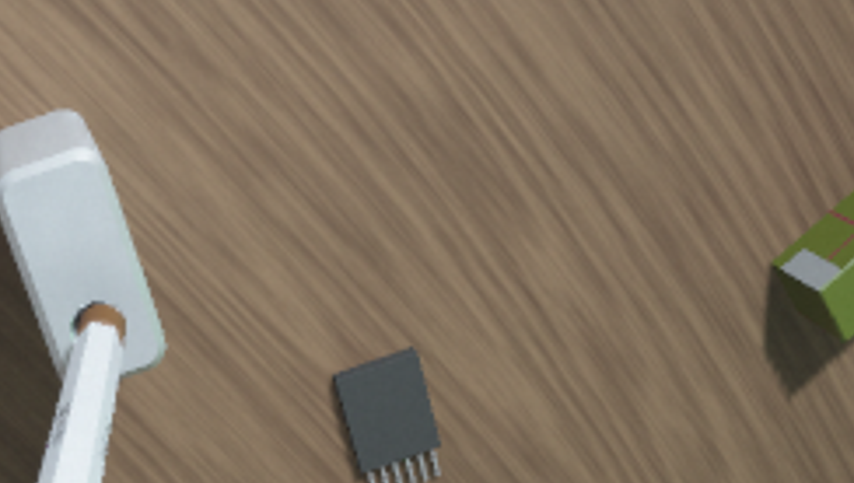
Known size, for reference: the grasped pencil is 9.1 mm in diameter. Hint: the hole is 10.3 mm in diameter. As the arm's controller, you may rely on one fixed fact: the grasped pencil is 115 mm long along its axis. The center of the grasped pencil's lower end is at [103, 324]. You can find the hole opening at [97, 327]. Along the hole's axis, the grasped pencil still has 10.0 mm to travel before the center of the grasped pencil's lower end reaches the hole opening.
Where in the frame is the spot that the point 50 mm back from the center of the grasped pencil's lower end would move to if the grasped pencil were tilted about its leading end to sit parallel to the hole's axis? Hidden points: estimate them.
[131, 421]
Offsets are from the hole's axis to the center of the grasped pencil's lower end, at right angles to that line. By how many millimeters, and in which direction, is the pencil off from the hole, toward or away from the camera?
3.8 mm toward the camera
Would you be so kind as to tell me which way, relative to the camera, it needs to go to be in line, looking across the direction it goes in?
Away from the camera
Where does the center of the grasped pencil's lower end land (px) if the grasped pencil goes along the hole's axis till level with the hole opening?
[98, 309]
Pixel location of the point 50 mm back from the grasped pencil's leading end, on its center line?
[81, 426]
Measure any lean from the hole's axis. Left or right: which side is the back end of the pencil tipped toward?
Left
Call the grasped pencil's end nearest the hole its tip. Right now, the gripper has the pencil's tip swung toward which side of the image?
Right
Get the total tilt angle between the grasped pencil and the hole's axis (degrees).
9.2°
